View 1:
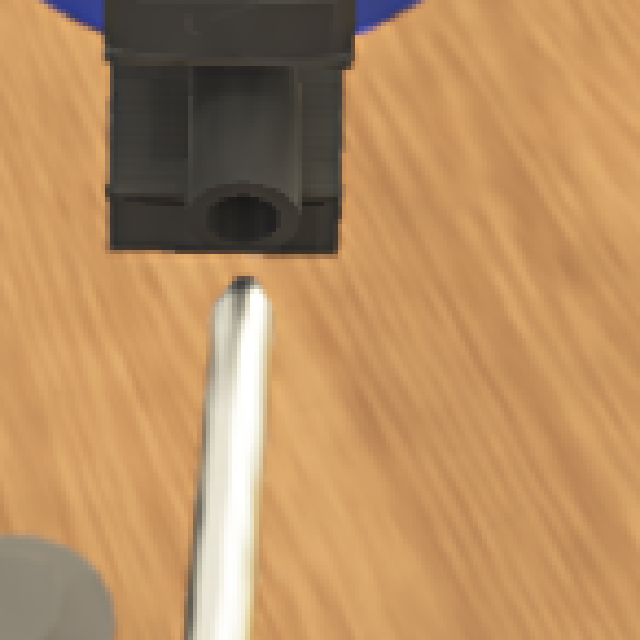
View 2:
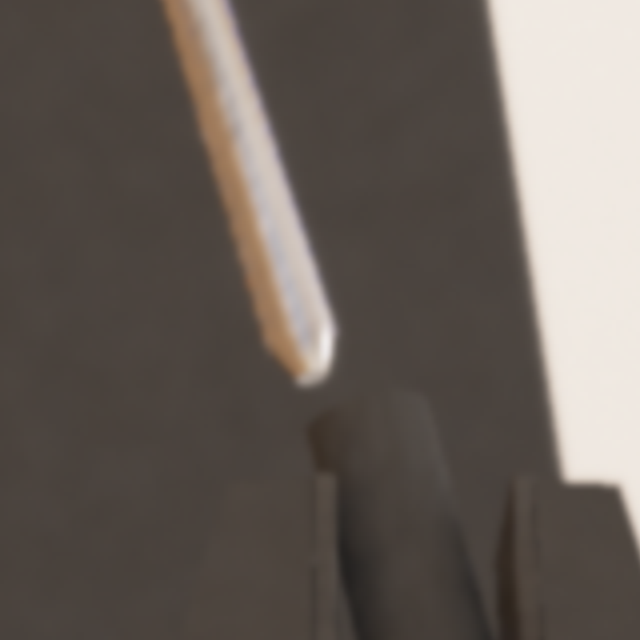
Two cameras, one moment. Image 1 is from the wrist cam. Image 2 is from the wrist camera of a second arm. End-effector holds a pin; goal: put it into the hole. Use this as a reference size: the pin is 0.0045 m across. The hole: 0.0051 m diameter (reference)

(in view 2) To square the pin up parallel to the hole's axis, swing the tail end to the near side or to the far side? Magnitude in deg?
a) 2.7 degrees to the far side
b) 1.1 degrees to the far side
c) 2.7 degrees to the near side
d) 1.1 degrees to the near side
c

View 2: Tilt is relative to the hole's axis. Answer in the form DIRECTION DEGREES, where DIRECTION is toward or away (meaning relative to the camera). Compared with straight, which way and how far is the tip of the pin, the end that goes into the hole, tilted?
toward 2.7
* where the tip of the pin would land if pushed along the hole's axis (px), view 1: (246, 244)
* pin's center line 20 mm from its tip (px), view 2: (231, 120)
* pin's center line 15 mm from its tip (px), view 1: (230, 477)
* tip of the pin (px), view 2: (312, 376)

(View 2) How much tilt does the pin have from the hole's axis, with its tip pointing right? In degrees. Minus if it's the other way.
3.5
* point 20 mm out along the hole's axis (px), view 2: (295, 143)
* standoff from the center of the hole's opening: 3.3 mm
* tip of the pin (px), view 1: (245, 283)

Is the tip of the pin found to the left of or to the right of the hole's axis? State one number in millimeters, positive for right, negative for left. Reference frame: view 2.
-2.7

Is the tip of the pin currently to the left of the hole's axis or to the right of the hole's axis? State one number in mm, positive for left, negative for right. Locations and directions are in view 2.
2.7
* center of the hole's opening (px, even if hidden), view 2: (366, 417)
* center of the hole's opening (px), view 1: (242, 219)

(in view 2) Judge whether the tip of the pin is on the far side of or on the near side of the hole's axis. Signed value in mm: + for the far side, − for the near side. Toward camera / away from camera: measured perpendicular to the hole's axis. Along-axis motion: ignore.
-0.5
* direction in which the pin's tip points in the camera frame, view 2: [0.30, 0.75, -0.60]
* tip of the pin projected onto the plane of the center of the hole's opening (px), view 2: (324, 426)
